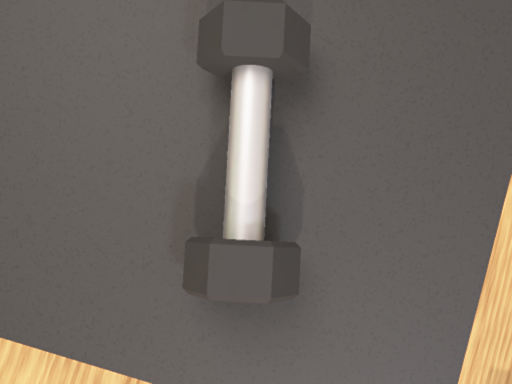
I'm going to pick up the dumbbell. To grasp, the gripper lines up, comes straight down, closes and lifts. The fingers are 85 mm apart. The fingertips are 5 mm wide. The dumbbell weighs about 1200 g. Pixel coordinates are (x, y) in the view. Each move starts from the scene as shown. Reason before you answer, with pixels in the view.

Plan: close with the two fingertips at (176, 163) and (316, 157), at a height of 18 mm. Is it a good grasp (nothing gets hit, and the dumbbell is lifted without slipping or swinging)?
Way in: clear.
The fingers overlap it by 24 mm from their tips.
Width at the pads: 24 mm
Once gripped, the pads press on it about 5° from head-on.
Weight: about 1200 g
Center of mass: (248, 154), 2 mm horizontally from the middle of where it's gripped
The pads can hold that.
Answer: Yes

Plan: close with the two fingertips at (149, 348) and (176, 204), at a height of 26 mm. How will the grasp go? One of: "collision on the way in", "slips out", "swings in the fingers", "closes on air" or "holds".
Way in: clear.
Between the pads: nothing. They close 7 mm to the side of it.
Answer: closes on air
